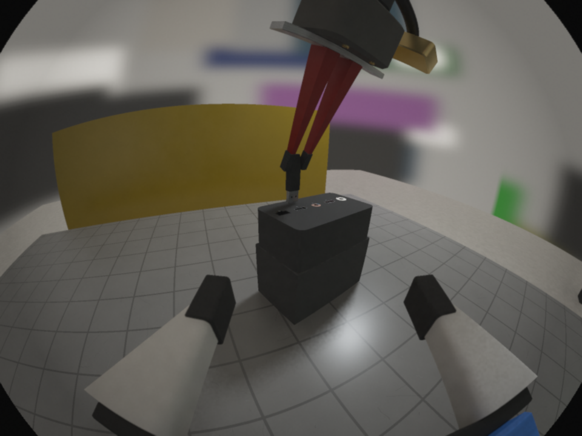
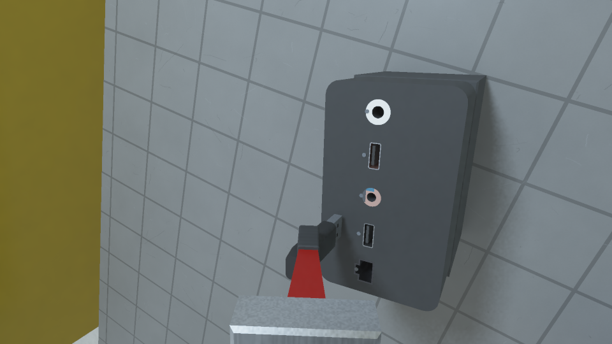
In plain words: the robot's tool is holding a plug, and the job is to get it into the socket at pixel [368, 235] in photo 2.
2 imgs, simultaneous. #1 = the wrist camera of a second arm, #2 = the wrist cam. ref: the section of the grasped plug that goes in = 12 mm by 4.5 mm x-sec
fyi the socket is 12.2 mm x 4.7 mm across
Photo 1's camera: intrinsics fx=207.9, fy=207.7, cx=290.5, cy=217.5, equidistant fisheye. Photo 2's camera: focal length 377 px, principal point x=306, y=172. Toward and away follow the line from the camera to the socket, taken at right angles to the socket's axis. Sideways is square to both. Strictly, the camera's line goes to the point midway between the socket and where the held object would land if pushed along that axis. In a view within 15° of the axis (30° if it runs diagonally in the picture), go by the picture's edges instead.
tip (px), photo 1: x=292, y=201
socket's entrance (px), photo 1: x=300, y=208
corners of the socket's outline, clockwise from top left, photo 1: x=294, y=209, x=303, y=206, x=307, y=208, x=297, y=210
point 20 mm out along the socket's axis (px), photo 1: x=301, y=188
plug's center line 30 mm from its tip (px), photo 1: x=293, y=172
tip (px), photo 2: x=337, y=225
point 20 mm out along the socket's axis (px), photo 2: x=354, y=252
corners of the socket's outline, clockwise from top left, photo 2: x=364, y=223, x=373, y=225, x=372, y=247, x=363, y=245
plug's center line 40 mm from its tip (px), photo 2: x=301, y=260
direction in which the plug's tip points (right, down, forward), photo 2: [0.46, -0.26, 0.85]
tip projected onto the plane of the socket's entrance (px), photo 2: x=339, y=223
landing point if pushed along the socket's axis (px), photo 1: x=292, y=203

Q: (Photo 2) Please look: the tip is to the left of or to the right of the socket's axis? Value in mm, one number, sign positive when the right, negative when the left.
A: -15.1

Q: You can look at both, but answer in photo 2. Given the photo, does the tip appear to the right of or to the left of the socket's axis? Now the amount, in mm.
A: left, 15.1 mm

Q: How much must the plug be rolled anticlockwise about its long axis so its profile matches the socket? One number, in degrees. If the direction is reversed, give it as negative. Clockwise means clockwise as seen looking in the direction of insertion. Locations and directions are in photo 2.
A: 1
